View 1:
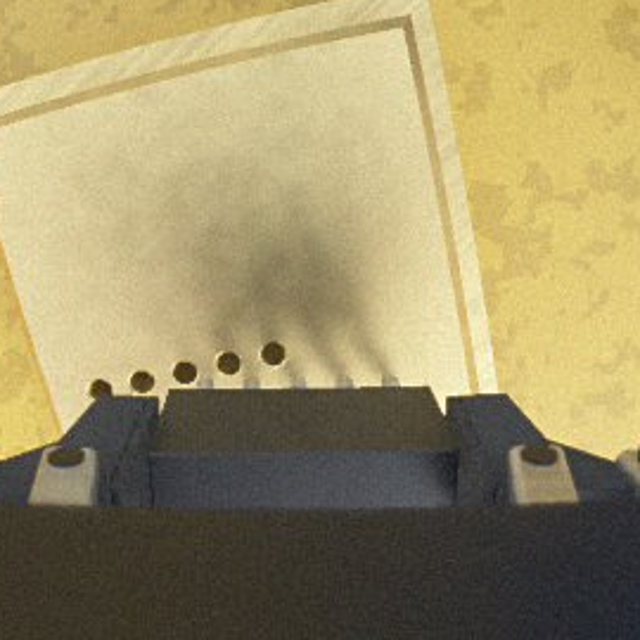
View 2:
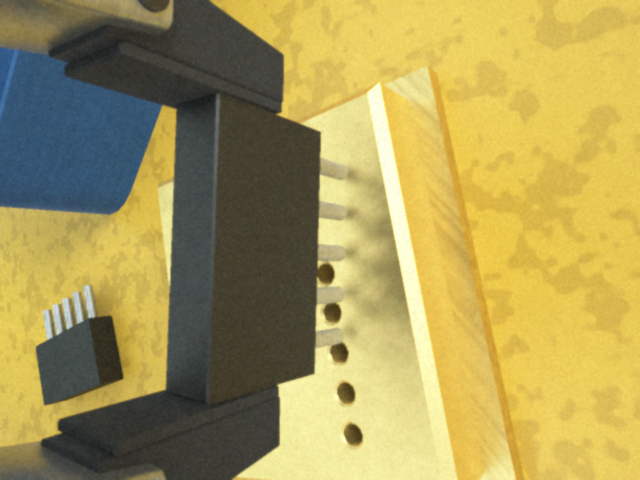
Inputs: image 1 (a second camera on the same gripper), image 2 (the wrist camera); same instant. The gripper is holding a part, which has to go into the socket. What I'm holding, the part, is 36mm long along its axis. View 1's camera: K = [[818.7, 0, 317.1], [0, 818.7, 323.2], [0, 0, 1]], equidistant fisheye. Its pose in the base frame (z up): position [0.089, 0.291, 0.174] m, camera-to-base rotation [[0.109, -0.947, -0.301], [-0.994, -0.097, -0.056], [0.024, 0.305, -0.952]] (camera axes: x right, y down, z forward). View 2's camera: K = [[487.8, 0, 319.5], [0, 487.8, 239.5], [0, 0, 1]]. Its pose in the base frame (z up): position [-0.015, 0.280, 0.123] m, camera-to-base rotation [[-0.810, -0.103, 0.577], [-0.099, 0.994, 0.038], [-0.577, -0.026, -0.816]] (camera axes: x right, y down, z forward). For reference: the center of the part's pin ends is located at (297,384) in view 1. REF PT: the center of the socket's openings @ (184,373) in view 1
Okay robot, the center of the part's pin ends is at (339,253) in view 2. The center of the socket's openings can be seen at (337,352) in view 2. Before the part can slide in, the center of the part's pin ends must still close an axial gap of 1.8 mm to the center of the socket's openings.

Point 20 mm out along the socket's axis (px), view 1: (167,421)
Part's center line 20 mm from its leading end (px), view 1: (301,432)
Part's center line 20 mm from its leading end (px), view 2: (270,250)
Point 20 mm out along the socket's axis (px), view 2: (271,372)
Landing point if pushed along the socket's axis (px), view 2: (344,253)
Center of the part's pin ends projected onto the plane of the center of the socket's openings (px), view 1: (297,380)
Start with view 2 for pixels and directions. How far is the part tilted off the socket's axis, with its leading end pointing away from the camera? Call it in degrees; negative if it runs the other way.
-0.7
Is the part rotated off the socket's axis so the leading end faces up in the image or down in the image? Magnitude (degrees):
1.5° down
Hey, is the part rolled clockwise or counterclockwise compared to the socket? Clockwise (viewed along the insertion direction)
Clockwise
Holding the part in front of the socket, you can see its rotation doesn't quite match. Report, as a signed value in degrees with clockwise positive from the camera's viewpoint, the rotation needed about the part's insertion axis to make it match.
-12.5 degrees
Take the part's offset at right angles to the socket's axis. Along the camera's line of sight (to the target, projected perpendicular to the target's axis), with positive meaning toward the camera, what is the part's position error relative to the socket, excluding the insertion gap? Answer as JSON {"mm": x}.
{"mm": 5.1}
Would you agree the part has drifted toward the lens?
Yes
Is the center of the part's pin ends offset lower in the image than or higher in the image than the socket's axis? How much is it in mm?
19.2 mm higher
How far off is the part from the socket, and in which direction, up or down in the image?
19.2 mm up
